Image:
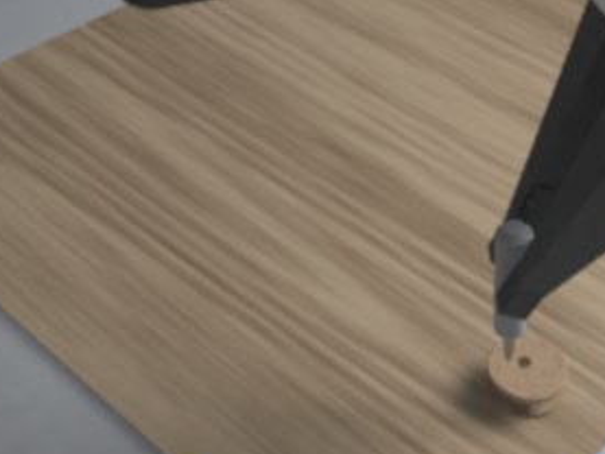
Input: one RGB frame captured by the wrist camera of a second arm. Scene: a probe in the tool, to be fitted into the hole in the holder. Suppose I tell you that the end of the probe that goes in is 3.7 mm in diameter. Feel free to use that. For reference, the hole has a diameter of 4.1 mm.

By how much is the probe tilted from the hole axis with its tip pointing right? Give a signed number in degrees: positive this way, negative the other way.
1
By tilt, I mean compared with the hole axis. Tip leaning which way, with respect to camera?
Toward the camera.
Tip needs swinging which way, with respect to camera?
Away from the camera.
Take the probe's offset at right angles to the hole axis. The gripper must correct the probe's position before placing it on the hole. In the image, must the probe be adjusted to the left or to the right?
To the right
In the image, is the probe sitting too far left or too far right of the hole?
Left
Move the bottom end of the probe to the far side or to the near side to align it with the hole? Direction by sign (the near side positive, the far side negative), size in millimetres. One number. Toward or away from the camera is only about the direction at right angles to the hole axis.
-8.1
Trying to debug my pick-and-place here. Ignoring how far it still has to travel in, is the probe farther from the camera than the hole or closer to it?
Closer
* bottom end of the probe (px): (508, 361)
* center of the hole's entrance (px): (523, 362)
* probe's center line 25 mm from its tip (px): (510, 303)
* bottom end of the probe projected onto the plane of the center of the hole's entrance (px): (507, 381)
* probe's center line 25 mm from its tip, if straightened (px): (511, 309)
